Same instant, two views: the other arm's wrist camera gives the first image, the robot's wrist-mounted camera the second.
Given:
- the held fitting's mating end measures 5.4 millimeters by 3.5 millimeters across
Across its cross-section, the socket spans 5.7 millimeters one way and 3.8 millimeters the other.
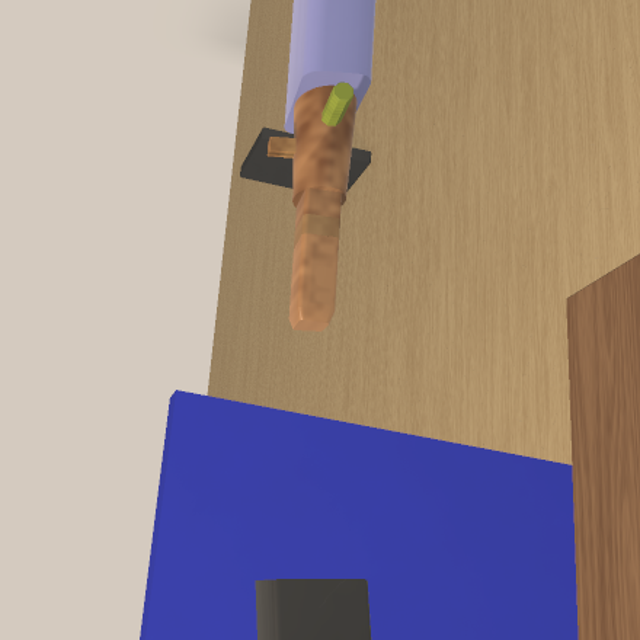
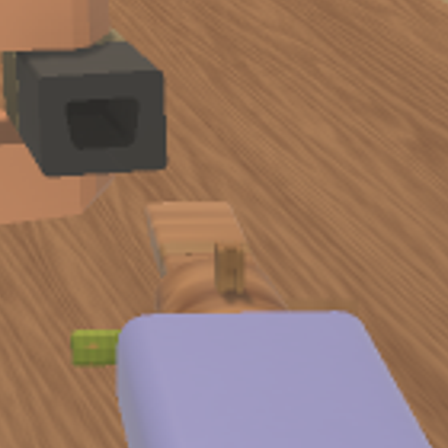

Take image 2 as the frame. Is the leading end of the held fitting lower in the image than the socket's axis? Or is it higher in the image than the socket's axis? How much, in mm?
lower, 2 mm

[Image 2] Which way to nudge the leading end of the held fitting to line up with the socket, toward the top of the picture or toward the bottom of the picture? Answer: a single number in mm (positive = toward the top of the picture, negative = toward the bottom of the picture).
2

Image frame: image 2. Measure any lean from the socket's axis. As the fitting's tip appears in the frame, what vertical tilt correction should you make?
Tip tilted down

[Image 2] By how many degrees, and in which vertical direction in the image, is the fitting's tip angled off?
6° up

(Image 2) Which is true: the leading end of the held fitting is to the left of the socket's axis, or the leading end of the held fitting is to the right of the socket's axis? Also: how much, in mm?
right, 1 mm

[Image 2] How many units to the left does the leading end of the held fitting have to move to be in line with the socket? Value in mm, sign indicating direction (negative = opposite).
1

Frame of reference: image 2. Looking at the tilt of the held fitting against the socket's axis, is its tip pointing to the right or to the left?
right

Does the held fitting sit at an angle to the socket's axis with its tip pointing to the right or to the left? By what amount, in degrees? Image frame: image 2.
right, 4 deg

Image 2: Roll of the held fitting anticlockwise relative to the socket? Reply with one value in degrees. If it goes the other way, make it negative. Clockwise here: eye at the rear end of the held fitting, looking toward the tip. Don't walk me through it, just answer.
-1
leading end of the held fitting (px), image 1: [311, 326]
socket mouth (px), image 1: [308, 580]
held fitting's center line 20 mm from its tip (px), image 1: [323, 125]
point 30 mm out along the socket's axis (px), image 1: [291, 251]
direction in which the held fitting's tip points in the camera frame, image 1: [-0.10, 0.98, -0.16]
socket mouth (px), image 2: [102, 123]
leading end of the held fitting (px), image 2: [185, 222]
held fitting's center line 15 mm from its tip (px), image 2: [222, 316]
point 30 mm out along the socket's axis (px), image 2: [186, 225]
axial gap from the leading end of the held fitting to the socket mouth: 23 mm
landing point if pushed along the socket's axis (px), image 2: [121, 144]
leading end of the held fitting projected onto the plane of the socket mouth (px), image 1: [324, 580]

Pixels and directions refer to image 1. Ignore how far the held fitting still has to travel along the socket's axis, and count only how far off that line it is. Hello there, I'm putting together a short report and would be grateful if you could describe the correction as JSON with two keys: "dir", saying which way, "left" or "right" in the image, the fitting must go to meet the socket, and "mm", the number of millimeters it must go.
{"dir": "left", "mm": 1}

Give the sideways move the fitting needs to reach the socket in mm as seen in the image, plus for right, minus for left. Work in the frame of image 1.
-1 mm

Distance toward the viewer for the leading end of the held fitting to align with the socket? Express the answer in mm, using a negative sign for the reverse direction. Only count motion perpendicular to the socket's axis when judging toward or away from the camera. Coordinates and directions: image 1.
2

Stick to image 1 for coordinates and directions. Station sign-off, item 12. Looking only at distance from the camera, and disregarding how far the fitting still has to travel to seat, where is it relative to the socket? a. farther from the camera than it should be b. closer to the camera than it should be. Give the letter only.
a
